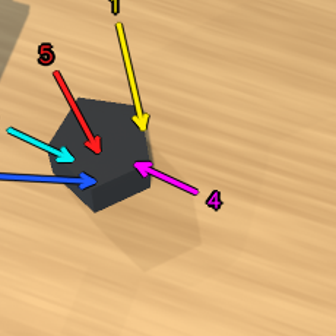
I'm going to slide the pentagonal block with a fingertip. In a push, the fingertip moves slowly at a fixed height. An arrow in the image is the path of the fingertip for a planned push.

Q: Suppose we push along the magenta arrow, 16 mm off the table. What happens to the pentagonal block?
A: It slides along with almost no turn.

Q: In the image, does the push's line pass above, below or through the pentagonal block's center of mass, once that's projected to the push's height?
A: Through it

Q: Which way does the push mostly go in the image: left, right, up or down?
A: left
